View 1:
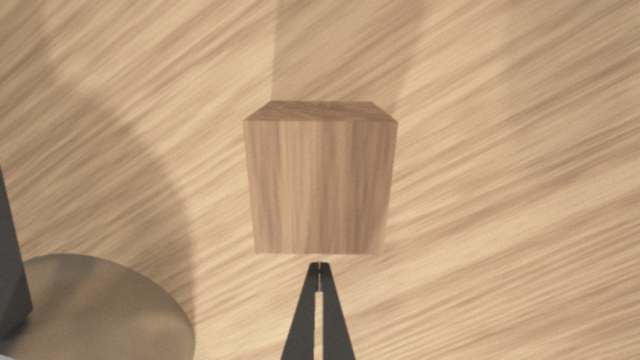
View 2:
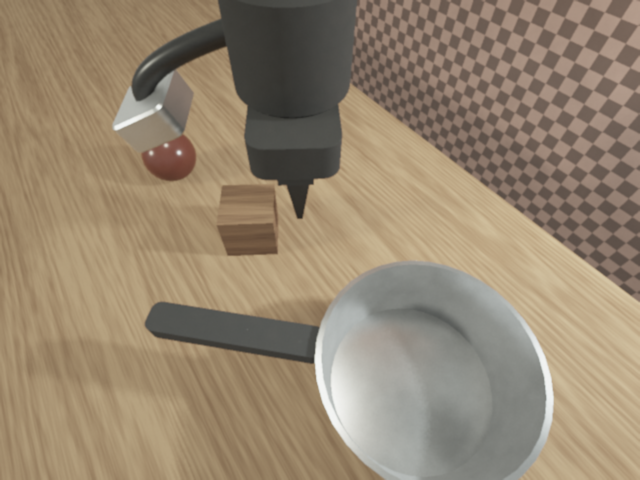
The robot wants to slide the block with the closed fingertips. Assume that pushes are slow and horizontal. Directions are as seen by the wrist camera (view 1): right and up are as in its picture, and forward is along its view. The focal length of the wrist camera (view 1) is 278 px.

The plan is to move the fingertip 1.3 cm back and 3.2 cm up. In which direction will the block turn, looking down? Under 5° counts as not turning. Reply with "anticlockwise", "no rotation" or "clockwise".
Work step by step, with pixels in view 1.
The push goes from [319, 265] to [320, 200].
In view 1, it goes mostly up.
The center of mass is at [320, 168].
The push's line passes through the center of mass.
Pushing up, through the center of mass, slides it with almost no turn.
Answer: no rotation

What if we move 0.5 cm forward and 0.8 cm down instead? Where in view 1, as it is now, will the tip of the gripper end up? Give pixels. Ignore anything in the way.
[319, 278]

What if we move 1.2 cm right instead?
[345, 265]
